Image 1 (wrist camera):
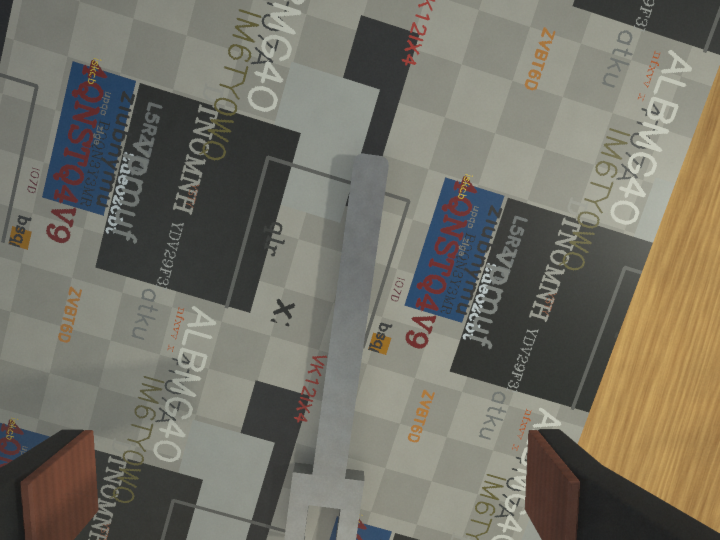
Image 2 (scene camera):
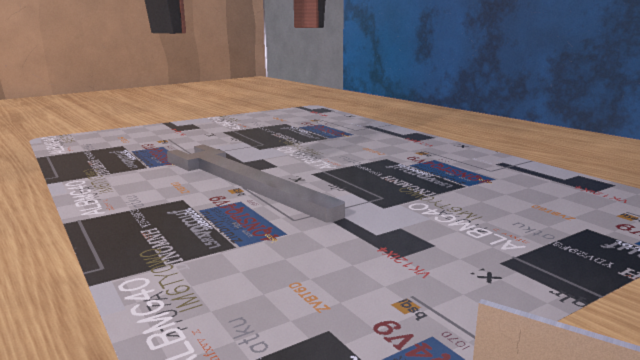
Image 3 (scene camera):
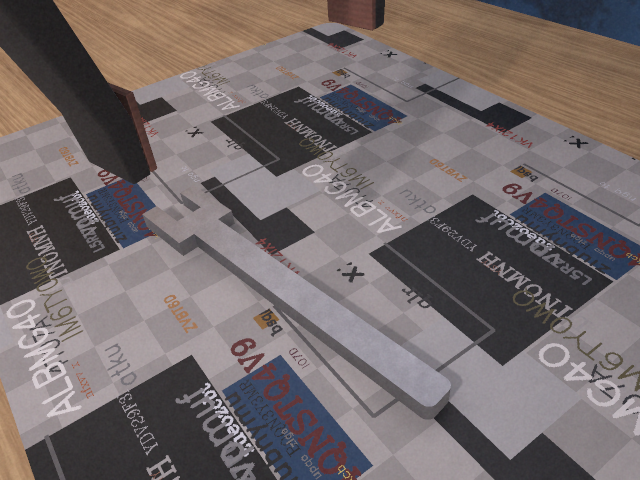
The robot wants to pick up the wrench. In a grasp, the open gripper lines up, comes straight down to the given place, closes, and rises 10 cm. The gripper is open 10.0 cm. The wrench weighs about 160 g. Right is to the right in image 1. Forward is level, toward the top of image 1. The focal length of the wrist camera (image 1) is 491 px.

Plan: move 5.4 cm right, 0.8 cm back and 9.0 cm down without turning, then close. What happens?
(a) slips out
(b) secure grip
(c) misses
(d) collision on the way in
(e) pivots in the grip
d

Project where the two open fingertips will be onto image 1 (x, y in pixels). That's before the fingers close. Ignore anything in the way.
(341, 373) and (580, 373)

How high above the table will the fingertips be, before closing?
0.4 cm
